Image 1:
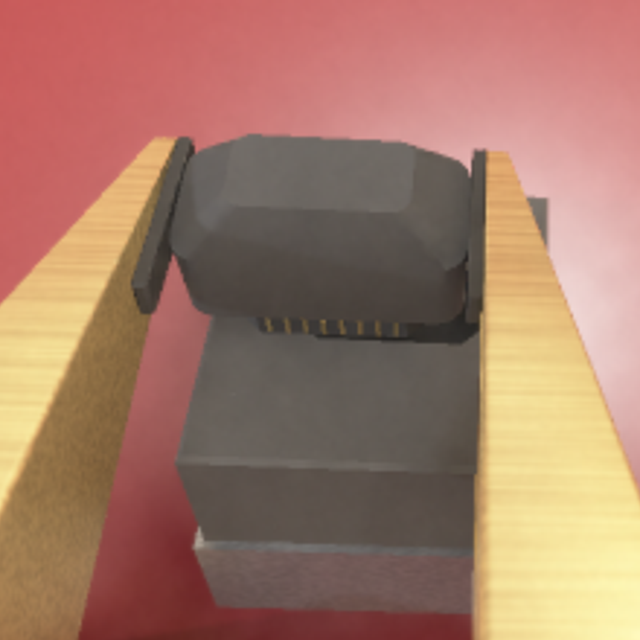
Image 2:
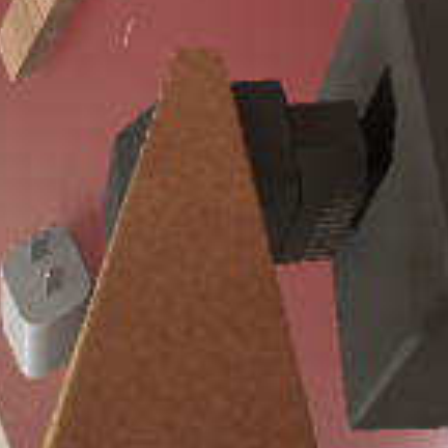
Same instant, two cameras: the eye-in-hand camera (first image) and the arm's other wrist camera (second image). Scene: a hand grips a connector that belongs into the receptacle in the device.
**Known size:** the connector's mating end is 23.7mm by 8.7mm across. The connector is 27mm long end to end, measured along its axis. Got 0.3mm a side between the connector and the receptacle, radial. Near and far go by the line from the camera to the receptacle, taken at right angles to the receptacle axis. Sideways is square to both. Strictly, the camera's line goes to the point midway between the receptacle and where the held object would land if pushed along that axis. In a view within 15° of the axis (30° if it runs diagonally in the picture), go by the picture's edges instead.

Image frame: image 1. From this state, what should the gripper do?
Tilt the connector's back end 6° away from the camera, pivoting on its leading end. Shift the connector 6.4 mm right. Then slide it straight in.
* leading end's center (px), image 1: (338, 302)
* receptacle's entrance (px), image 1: (393, 307)
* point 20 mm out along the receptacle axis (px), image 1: (389, 201)
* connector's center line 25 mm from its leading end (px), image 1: (322, 181)
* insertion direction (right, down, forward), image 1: [-0.08, 0.67, 0.74]
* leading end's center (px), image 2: (340, 188)
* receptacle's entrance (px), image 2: (367, 156)
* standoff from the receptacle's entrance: 1.7 mm
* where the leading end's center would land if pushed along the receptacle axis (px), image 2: (354, 188)
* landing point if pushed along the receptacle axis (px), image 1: (339, 310)
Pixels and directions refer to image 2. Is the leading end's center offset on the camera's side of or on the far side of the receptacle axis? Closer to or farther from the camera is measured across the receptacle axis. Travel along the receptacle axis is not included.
far side
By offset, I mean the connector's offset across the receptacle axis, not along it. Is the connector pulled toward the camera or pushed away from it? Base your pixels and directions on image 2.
pushed
